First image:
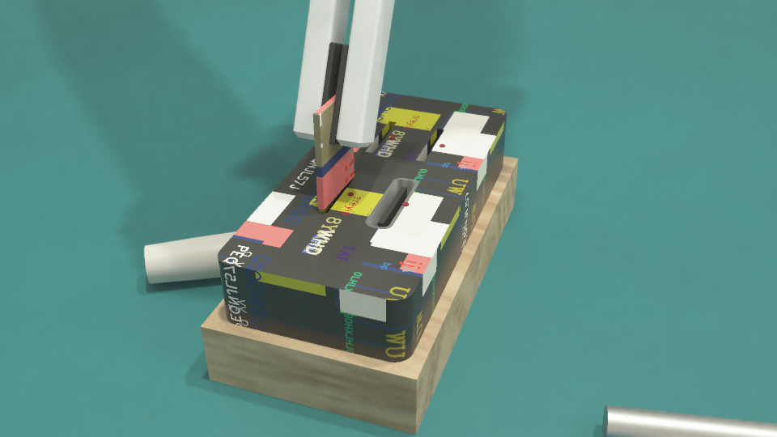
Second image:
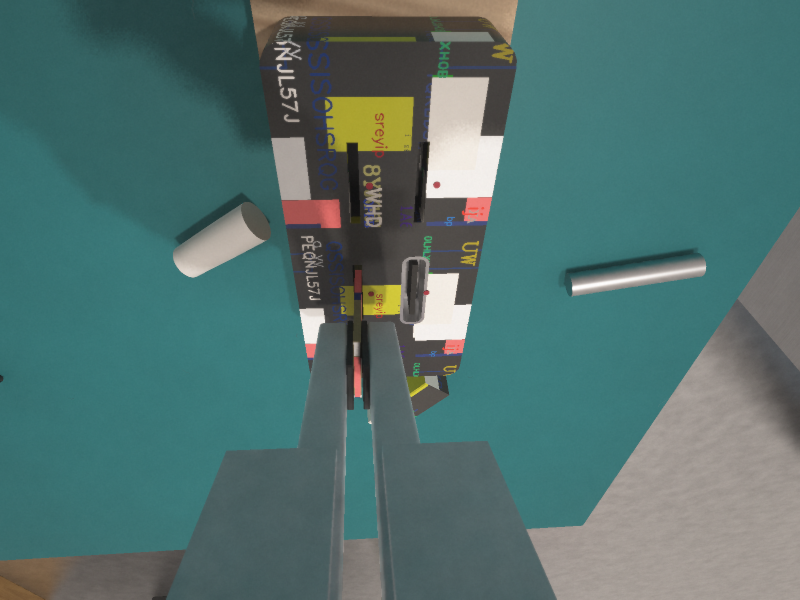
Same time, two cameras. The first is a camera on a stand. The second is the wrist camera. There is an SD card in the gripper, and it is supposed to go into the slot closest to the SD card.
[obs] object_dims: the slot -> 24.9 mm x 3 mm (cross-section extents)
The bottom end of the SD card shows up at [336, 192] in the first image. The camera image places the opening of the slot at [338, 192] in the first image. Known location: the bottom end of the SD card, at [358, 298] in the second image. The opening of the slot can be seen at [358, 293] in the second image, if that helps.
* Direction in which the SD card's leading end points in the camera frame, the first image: [0.00, 0.86, 0.51]
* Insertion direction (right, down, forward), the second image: [-0.05, -0.69, 0.72]
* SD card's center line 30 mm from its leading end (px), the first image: [333, 105]
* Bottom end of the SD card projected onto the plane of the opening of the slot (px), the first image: [336, 194]

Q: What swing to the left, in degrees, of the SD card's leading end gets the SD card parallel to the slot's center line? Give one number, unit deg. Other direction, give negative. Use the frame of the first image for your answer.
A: 0
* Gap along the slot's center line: 0.7 mm

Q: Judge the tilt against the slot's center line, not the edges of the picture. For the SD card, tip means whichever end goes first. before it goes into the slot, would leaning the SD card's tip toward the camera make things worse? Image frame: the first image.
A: yes

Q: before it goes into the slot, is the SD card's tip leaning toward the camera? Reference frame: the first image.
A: yes
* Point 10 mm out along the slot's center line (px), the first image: [337, 165]
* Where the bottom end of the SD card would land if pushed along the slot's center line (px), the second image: [358, 296]

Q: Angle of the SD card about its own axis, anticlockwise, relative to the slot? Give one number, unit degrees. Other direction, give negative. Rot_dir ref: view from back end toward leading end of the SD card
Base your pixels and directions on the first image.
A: -1
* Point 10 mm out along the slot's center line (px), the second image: [358, 315]
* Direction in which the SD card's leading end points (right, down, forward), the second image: [-0.04, -0.65, 0.76]
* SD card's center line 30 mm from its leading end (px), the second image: [357, 366]
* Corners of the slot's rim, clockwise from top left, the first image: [348, 173], [356, 174], [327, 213], [318, 211]
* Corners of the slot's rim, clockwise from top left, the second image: [352, 265], [361, 264], [363, 319], [355, 319]

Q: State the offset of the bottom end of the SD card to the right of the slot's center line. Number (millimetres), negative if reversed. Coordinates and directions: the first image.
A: -0.5
